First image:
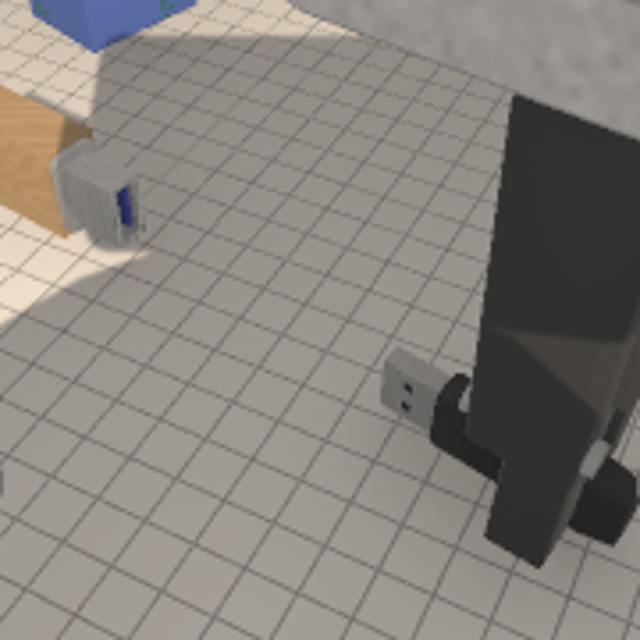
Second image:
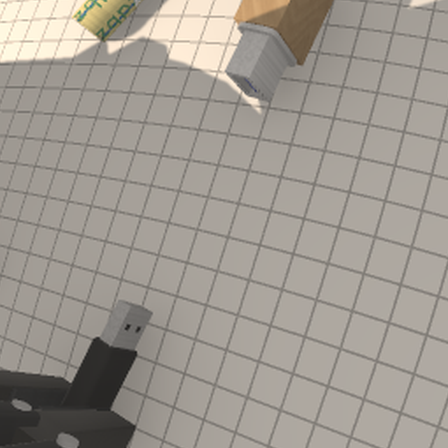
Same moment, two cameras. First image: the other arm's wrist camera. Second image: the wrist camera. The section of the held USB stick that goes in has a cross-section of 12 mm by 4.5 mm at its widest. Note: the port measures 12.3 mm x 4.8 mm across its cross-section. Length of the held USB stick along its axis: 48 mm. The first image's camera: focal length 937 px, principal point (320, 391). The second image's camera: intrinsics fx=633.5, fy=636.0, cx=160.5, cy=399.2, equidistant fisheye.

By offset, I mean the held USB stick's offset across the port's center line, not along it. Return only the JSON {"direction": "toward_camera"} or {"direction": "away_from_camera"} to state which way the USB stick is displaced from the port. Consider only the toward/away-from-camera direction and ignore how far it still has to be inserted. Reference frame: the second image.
{"direction": "away_from_camera"}

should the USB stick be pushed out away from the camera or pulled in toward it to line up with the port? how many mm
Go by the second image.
pulled in toward the camera, 4 mm

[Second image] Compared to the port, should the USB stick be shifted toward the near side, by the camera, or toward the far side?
Toward the near side, 4 mm.

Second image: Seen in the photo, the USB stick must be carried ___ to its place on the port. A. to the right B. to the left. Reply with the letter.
A

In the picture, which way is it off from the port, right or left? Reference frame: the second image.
left

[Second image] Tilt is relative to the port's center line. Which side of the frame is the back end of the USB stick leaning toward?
Left
